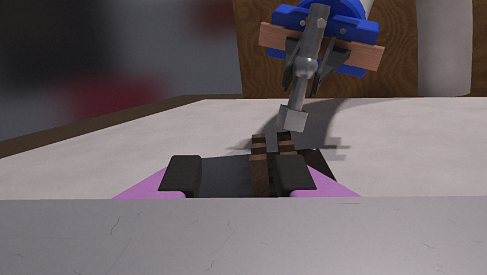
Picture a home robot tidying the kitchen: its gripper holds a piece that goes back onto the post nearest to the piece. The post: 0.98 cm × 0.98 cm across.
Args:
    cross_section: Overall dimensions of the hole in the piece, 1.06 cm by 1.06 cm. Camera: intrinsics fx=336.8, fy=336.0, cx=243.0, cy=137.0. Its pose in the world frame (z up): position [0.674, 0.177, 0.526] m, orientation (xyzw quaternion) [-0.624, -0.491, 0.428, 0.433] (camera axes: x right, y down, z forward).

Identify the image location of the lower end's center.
(288, 127)
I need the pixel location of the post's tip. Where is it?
(283, 133)
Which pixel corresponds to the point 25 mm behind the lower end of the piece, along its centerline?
(297, 94)
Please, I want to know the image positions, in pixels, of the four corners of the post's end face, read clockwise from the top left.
(276, 132), (289, 131), (291, 134), (277, 135)
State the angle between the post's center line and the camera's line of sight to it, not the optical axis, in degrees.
75 degrees
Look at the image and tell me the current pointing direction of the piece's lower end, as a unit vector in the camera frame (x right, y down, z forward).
[-0.21, 0.94, 0.27]
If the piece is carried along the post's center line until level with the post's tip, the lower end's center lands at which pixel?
(289, 132)
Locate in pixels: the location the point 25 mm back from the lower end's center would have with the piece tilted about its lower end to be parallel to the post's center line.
(286, 93)
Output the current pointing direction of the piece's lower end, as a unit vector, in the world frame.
[-0.07, -0.31, -0.95]
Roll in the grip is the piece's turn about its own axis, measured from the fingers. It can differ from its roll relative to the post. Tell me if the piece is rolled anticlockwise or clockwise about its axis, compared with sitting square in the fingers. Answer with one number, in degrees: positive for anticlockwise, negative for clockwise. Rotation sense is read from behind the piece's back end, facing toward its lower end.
27
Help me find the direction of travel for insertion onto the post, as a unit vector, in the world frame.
[0.00, 0.00, -1.00]
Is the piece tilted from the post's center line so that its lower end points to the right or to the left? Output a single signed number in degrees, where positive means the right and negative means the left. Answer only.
-18
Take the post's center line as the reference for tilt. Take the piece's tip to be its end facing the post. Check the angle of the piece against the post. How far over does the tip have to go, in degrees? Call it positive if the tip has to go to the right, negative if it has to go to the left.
+18°
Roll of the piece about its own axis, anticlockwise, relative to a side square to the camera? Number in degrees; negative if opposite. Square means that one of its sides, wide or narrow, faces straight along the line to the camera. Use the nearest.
22
